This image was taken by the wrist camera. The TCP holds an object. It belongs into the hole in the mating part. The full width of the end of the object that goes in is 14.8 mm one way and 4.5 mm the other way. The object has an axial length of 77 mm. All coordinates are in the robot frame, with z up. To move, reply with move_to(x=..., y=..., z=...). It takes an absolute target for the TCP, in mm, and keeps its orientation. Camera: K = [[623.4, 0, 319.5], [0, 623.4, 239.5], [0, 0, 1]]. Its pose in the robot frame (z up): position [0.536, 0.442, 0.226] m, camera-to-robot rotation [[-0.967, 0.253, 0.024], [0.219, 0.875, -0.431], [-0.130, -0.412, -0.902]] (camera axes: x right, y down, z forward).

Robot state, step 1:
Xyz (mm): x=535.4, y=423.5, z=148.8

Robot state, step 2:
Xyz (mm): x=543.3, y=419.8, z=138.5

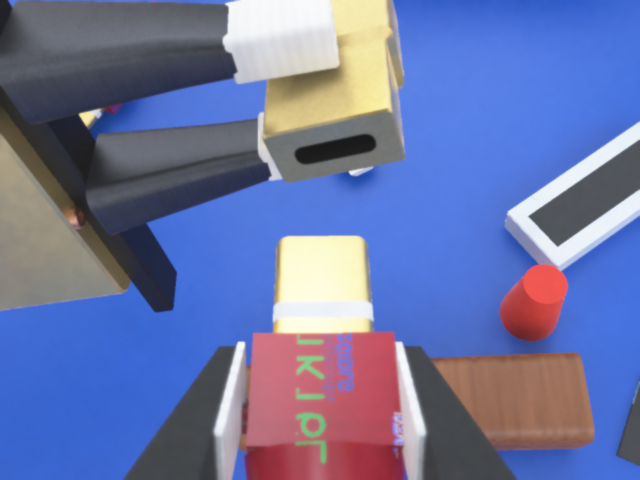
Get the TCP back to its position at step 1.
move_to(x=535.4, y=423.5, z=148.8)
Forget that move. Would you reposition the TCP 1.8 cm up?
move_to(x=543.3, y=419.8, z=156.5)
